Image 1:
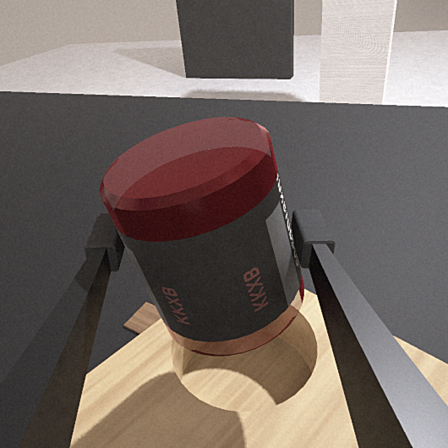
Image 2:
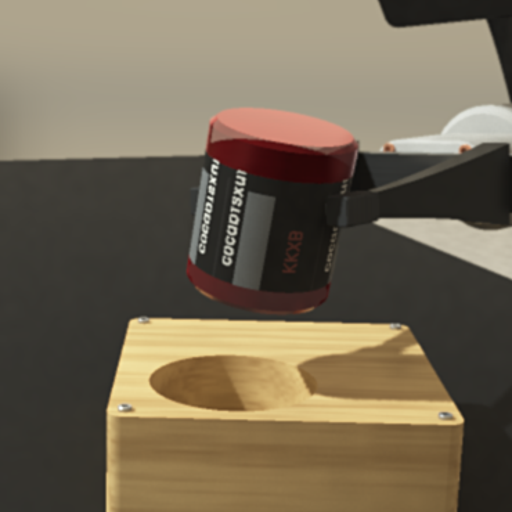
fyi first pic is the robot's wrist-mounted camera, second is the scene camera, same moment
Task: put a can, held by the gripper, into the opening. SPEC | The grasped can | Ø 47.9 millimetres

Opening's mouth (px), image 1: x=242, y=342
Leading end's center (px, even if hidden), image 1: x=233, y=298
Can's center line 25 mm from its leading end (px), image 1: x=212, y=241
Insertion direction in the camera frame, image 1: [0.11, 0.85, 0.52]
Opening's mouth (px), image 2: x=233, y=381
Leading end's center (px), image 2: x=256, y=287
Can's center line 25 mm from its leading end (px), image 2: x=268, y=217
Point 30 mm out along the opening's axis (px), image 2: x=235, y=295
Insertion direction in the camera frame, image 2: [-0.02, 0.98, 0.22]
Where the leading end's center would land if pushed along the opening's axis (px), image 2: x=253, y=377
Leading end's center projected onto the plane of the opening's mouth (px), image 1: x=239, y=360
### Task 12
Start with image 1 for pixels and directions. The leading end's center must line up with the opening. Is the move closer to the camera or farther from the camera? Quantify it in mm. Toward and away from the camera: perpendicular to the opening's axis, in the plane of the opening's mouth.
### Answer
8 mm farther
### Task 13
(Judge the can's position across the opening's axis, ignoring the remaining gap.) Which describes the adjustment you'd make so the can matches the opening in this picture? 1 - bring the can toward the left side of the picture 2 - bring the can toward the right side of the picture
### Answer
2
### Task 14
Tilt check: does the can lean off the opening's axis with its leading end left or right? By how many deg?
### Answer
10.4° right
